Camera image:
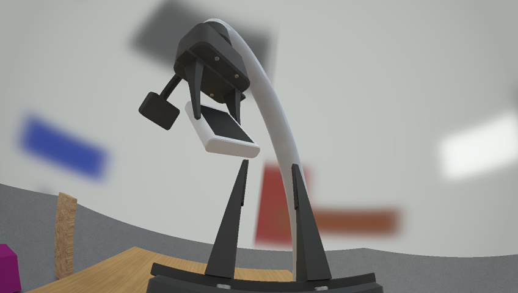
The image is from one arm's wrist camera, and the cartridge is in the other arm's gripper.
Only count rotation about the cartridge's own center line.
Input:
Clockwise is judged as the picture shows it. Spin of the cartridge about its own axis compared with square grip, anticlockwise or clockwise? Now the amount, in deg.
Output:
Anticlockwise, 15 degrees

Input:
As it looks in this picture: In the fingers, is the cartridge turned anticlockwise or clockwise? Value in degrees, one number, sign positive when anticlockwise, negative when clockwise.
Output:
15

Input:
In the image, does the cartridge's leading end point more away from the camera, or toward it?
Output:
Toward
